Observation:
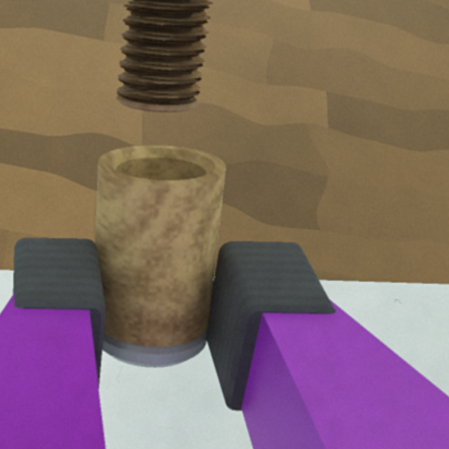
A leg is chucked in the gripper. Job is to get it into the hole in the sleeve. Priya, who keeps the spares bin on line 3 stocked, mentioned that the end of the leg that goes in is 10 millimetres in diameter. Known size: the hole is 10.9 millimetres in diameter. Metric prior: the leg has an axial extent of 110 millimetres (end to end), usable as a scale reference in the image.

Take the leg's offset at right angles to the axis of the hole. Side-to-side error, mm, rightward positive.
-1.1 mm
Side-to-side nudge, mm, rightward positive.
1.1 mm
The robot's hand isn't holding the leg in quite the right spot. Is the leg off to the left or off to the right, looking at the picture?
It's off to the left.
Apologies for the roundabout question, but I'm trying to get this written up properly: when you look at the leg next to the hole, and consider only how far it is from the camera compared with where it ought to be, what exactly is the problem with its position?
It's too far from the camera
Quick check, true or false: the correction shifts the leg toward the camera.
True
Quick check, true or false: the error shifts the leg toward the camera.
False
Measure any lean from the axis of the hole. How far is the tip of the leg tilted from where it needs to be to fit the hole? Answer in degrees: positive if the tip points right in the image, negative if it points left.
-2°
